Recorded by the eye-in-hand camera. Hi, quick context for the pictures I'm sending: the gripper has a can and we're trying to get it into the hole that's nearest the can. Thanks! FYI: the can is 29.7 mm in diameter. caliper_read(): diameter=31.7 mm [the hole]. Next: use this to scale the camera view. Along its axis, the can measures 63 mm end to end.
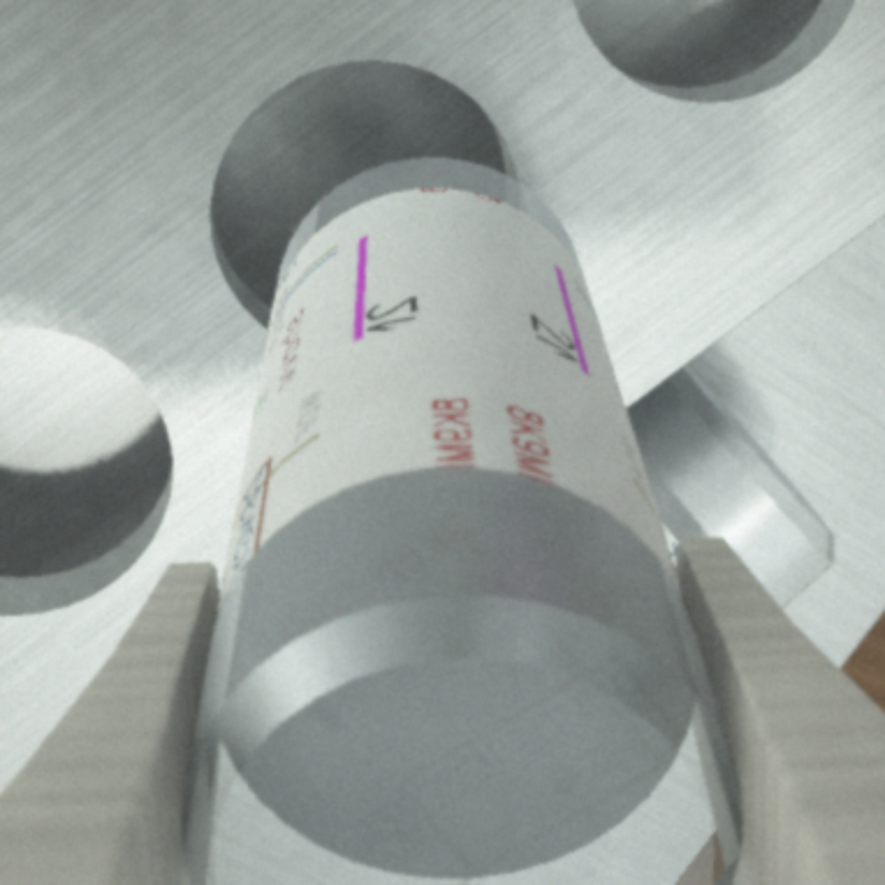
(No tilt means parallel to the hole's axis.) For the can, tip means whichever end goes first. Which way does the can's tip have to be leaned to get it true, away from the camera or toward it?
Away
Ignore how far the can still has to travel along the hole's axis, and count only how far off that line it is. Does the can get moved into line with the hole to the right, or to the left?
left
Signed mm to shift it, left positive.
3.2 mm
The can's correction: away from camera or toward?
Toward the camera.
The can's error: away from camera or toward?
Away from the camera.
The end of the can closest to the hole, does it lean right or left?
It leans right.
